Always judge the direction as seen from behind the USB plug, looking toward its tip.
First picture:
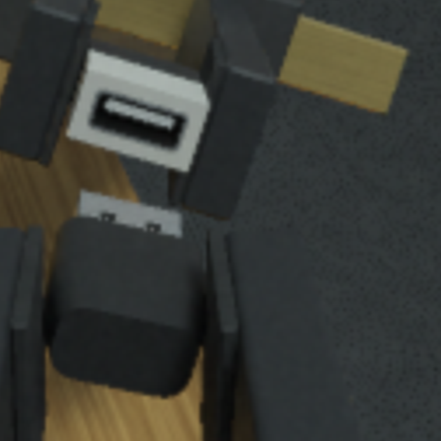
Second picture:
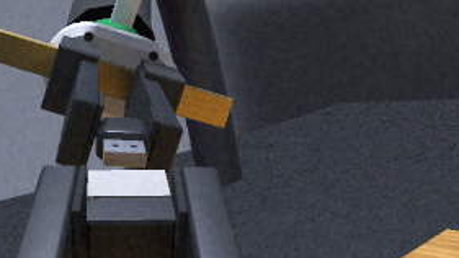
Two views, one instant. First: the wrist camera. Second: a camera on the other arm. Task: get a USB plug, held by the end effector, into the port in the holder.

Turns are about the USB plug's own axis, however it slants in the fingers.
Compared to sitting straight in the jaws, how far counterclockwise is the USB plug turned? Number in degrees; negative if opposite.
-14
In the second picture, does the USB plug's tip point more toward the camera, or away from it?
toward
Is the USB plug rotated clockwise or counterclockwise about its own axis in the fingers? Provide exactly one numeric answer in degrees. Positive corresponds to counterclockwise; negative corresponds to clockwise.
-14
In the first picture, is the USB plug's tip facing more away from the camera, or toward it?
away
